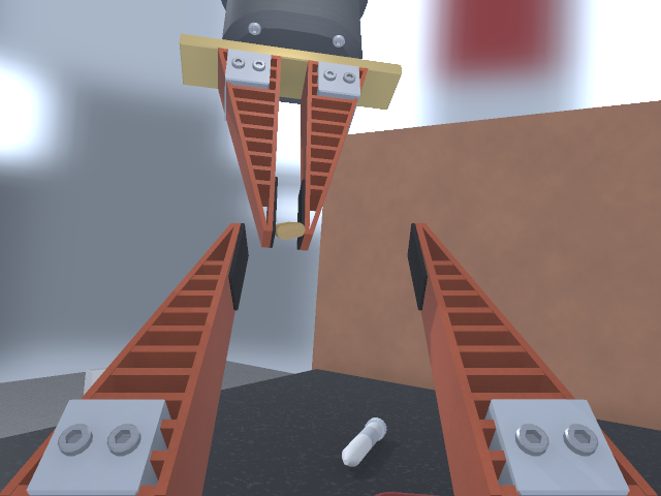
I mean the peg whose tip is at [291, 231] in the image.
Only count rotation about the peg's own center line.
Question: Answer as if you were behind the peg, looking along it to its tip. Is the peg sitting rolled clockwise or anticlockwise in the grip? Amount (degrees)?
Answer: 16° clockwise
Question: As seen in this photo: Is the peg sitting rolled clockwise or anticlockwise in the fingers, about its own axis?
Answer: anticlockwise
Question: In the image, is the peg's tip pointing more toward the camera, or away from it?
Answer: toward
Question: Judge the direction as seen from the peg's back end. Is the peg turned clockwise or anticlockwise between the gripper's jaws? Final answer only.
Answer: clockwise
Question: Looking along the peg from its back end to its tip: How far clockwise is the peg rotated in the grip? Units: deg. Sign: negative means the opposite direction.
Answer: 16
